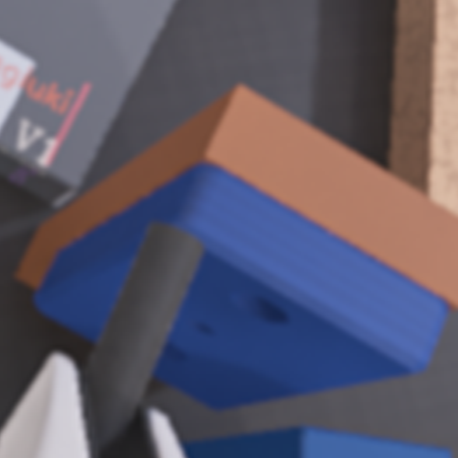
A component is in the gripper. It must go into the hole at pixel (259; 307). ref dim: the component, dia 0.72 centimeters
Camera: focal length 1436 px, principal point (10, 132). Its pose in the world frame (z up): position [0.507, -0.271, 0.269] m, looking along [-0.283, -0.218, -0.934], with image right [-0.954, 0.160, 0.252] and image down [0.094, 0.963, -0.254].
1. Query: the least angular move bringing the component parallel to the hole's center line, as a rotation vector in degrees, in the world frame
[3, -2, -3]

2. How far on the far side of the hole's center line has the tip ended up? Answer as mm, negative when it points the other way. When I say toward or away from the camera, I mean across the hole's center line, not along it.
-25.4

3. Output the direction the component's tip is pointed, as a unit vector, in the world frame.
[-0.56, -0.83, 0.07]

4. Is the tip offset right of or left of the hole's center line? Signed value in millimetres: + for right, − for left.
-13.3

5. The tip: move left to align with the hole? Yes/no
no

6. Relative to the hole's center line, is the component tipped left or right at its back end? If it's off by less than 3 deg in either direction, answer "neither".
neither
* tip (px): (177, 236)
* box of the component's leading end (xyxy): [149, 222, 204, 249]
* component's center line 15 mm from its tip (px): (128, 347)
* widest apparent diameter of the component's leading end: 59 px
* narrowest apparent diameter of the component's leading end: 15 px
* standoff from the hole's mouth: 4.5 mm
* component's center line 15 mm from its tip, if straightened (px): (125, 344)
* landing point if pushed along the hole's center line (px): (192, 205)
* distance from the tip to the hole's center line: 28.6 mm
